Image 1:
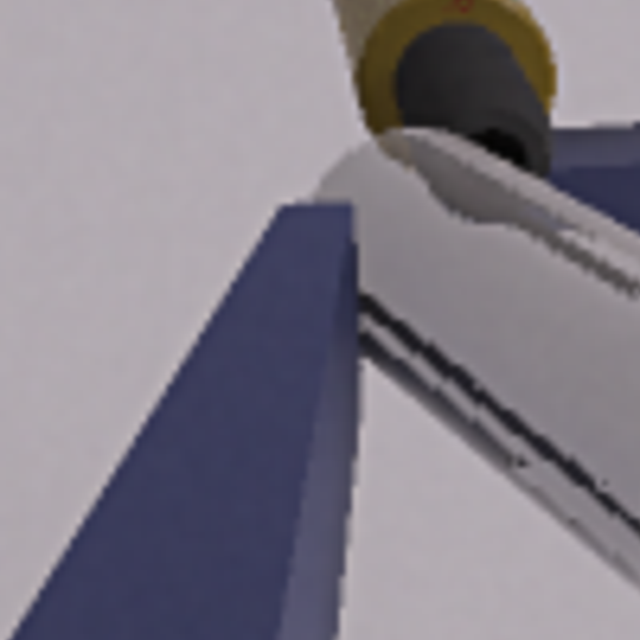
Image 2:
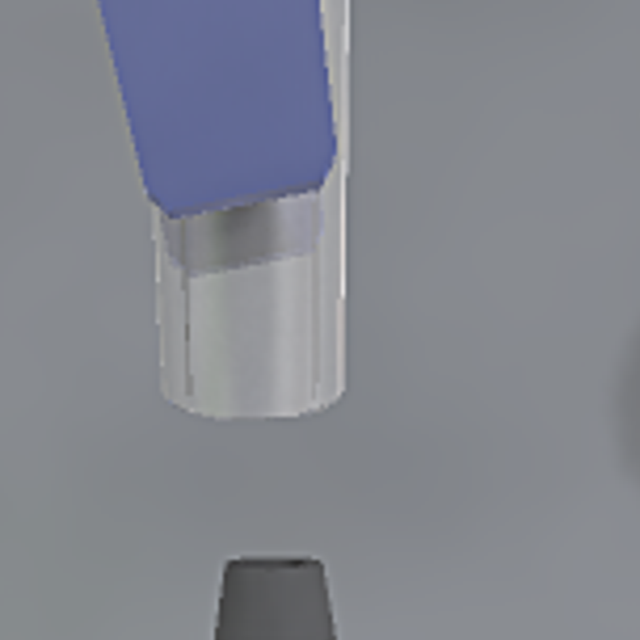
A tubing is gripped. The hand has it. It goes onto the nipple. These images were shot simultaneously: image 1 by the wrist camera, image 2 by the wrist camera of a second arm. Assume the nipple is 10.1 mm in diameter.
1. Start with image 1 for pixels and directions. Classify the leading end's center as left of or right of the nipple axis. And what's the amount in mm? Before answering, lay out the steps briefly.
Leading end at [408, 242], nipple at [492, 165]
Gap along the axis ≈ 12.9 mm
Pushed straight on, it lands at [395, 191]
Its miss has a component of 97.7 px left
Scale that way ≈ 14.66 px/mm
Offset = 97.7 / 14.66 = 6.7 mm
Final answer: Left, 6.7 mm
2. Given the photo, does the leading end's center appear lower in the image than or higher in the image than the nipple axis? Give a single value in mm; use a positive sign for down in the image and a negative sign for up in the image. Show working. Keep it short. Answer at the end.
Leading end at [408, 242], nipple at [492, 165]
Gap along the axis ≈ 12.9 mm
Pushed straight on, it lands at [395, 191]
Its miss has a component of 23.1 px down in the image
Scale that way ≈ 14.26 px/mm
Offset = 23.1 / 14.26 = 1.6 mm
Final answer: 1.6
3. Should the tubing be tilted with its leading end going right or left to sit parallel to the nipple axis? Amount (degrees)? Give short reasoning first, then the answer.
Leading end at [408, 242]
30 mm back along its center line: [609, 380]
If it were straight, that would be at [450, 400]
The difference has a component of 161.8 px right
At about 19.35 px/mm, that's 161.8 / 19.35 = 8.4 mm
Its back end leans asin(8.4 / 30) = 16° that way, so its leading end points left
Final answer: Right, 16°
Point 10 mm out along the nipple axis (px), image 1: [509, 202]
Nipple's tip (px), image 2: [273, 563]
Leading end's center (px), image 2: [252, 391]
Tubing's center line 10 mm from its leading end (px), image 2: [250, 262]
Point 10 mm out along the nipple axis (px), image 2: [271, 432]
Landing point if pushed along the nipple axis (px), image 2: [255, 553]
